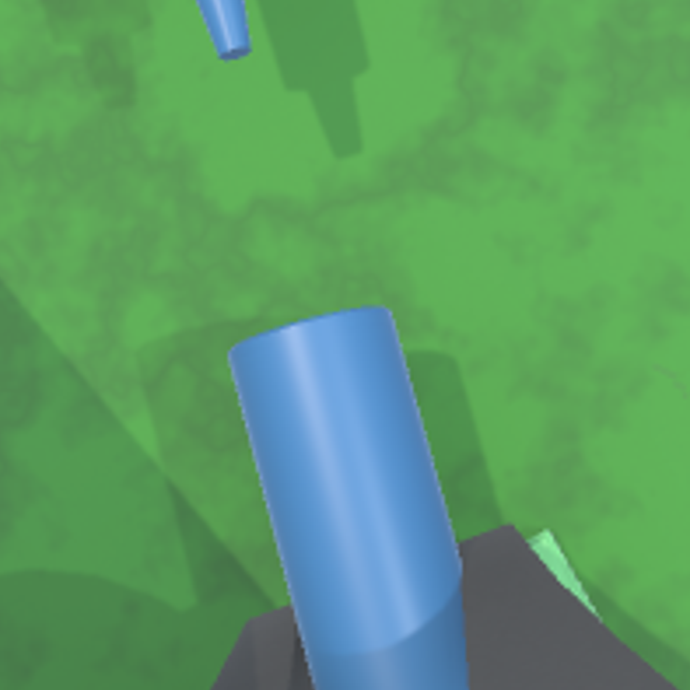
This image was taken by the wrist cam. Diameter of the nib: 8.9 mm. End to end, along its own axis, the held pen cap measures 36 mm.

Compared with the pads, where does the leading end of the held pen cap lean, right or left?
Right

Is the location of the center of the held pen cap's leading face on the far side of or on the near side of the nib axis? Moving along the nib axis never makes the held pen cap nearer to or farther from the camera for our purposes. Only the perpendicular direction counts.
Far side

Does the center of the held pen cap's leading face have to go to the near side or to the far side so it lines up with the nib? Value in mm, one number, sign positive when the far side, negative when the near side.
-7.7
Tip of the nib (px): x=235, y=53
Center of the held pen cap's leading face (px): x=308, y=330
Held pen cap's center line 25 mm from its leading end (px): x=388, y=626
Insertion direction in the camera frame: [-0.26, -0.95, 0.17]
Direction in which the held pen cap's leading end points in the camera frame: [-0.26, -0.95, 0.17]
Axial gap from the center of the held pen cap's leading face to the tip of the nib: 22.3 mm
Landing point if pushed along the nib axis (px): x=241, y=81
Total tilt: 0°
